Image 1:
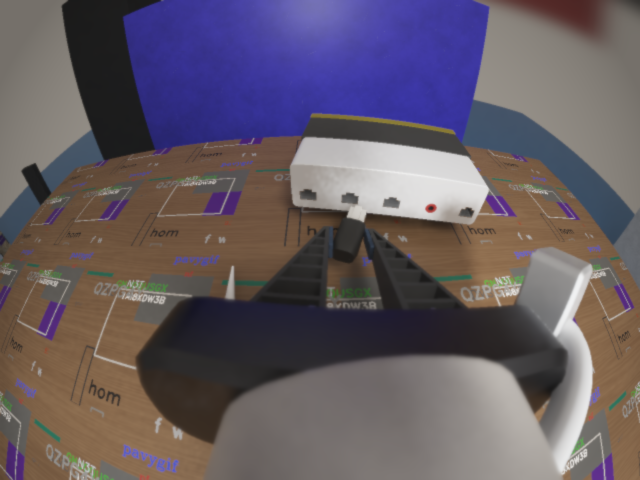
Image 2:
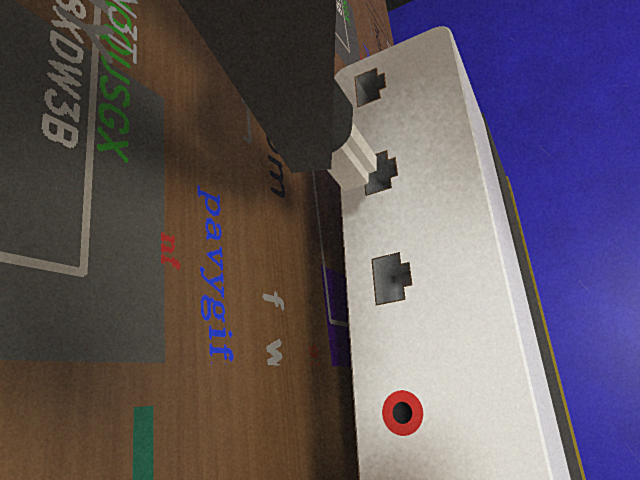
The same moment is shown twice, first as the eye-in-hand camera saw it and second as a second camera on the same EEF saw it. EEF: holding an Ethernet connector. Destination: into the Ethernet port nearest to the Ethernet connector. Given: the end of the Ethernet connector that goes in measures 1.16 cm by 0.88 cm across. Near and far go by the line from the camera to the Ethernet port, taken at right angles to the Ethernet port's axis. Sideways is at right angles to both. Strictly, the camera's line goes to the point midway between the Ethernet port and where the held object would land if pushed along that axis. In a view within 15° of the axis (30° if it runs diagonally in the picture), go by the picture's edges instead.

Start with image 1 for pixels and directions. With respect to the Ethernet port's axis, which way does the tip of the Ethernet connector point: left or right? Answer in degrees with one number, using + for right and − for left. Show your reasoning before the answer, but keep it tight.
Tip at (358, 211)
30 mm back along its center line: (347, 241)
If it were straight, that would be at (357, 241)
The difference has a component of 9.3 px left
At about 1.55 px/mm, that's 9.3 / 1.55 = 6.0 mm
Its back end leans asin(6.0 / 30) = 12° that way, so its tip points right
Answer: 12
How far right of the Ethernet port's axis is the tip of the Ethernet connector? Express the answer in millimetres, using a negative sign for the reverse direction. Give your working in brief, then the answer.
Tip at (358, 211), Ethernet port at (349, 199)
Gap along the axis ≈ 12.9 mm
Pushed straight in, it lands at (358, 200)
Its miss has a component of 8.9 px right
Scale that way ≈ 1.31 px/mm
Offset = 8.9 / 1.31 = 6.8 mm
Answer: 6.8
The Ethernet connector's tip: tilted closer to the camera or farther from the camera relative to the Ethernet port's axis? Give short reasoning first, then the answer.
Tip at (358, 211)
30 mm back along its center line: (347, 241)
If it were straight, that would be at (357, 241)
The difference has a component of 1.5 px farther from the camera
At about 1.07 px/mm, that's 1.5 / 1.07 = 1.4 mm
Its back end leans asin(1.4 / 30) = 3° that way, so its tip points closer to the camera
Answer: closer
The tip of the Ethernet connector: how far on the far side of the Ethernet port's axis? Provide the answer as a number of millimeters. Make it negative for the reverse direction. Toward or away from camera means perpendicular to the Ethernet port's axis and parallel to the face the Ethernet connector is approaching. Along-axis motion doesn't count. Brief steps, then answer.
Image 1: tip at (358, 211), Ethernet port at (349, 199)
Image 2: tip at (357, 171), Ethernet port at (376, 172)
Let g be the gap along the axis, d the offset away from image 1's camera, and s the offset to the right in image 1
s ≈ 6.8 mm
In image 1 it looks 8.3 mm out along the axis: 0.6 g + 0.8 d - 0.02 s = 8.3
In image 2 it looks -3.5 mm across the axis (right is positive): -0.92 d - 0.4 s = -3.5
Solving: g = 12.9 mm, d = 0.8 mm
Answer: 0.8
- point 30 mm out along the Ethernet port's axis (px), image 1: (347, 225)
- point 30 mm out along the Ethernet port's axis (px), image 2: (327, 111)
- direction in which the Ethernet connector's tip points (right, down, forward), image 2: [0.53, 0.53, 0.66]
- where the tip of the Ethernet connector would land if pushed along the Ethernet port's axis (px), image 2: (376, 193)
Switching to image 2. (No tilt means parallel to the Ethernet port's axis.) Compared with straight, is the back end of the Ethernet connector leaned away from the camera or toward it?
Away from the camera
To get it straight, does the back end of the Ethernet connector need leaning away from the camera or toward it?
Toward the camera
